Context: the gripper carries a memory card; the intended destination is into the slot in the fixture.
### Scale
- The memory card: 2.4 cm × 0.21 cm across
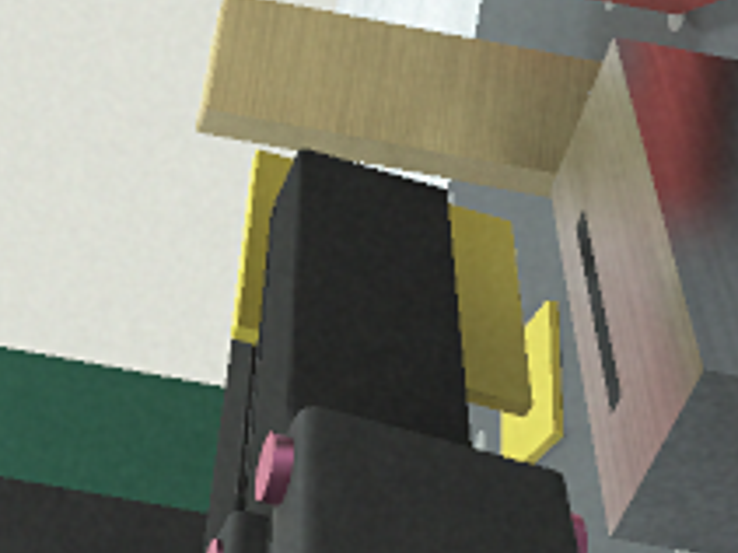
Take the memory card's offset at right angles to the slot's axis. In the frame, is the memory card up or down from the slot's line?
It's down from the line in the frame.
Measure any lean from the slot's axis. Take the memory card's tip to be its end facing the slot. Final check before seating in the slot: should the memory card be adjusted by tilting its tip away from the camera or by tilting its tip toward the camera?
It should be adjusted by tilting its tip 5° toward the camera.
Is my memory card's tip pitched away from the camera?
Yes.
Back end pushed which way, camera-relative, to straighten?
Away from the camera.
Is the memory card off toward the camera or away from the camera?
toward the camera
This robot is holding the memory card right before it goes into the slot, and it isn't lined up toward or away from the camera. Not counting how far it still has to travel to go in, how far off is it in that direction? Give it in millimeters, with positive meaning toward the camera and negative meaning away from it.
+2.0 mm
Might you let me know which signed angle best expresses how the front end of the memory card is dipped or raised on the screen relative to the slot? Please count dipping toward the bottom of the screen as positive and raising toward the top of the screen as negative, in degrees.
+5°
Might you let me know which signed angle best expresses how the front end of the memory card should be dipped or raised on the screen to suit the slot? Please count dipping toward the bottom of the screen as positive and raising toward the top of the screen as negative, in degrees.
-5°
